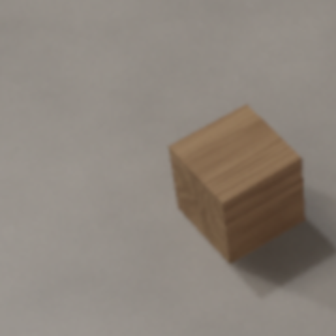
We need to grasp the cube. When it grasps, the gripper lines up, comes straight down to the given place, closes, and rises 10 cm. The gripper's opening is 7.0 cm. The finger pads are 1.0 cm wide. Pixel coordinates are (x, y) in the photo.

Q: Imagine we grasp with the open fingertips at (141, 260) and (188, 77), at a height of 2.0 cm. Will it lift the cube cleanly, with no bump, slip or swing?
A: No
